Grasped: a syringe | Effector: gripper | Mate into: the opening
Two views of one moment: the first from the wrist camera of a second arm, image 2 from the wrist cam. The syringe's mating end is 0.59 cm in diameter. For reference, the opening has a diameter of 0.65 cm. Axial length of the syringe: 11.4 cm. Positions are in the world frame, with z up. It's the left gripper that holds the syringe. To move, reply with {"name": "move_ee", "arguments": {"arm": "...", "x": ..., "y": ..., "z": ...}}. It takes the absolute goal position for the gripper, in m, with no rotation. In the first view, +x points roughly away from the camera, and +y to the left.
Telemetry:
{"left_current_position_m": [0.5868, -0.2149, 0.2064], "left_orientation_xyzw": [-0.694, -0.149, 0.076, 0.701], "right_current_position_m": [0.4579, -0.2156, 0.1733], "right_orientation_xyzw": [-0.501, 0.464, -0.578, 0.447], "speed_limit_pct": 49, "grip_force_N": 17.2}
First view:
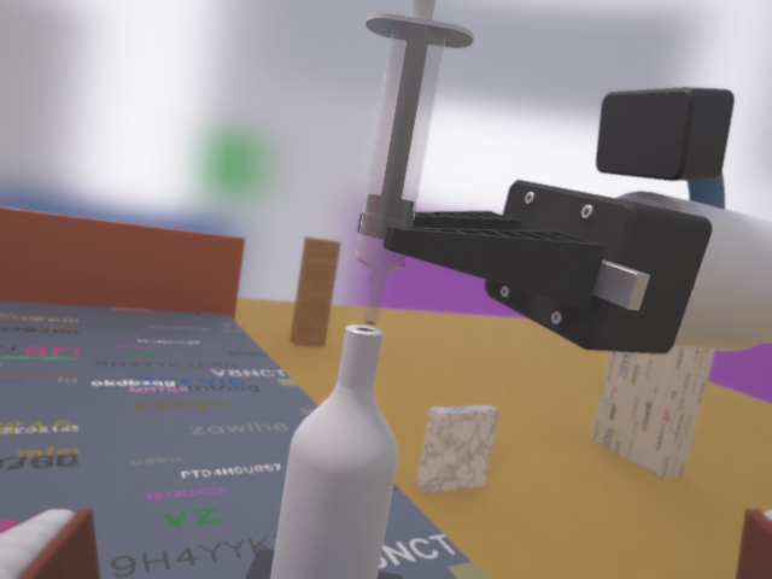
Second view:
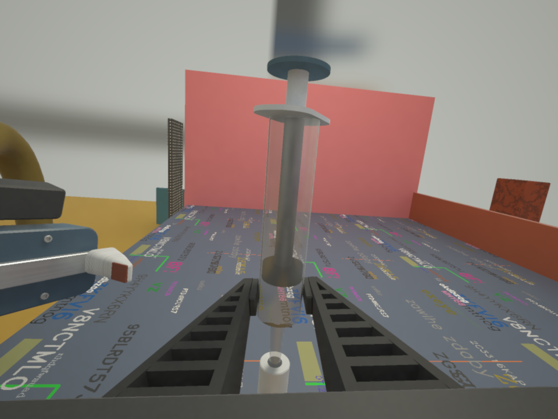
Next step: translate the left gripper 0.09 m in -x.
{"name": "move_ee", "arguments": {"arm": "left", "x": 0.4968, "y": -0.2149, "z": 0.2064}}
